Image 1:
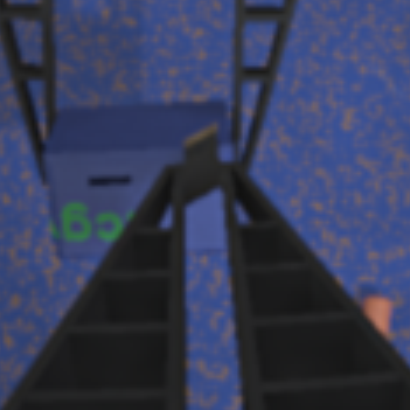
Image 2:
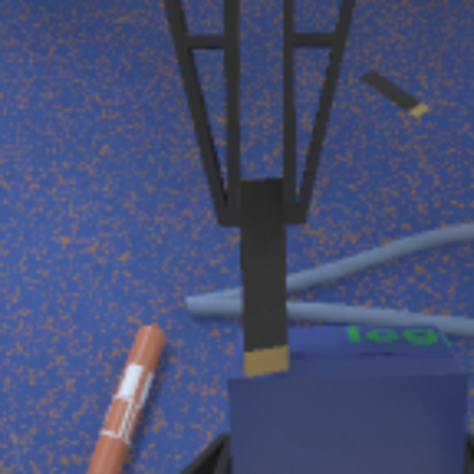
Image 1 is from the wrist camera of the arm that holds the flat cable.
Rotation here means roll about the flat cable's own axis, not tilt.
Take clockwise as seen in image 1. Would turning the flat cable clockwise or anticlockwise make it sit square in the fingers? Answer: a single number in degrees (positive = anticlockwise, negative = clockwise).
-28
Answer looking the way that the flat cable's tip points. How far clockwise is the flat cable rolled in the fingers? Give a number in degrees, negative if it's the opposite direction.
-28
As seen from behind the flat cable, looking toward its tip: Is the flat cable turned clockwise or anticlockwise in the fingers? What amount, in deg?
28° anticlockwise
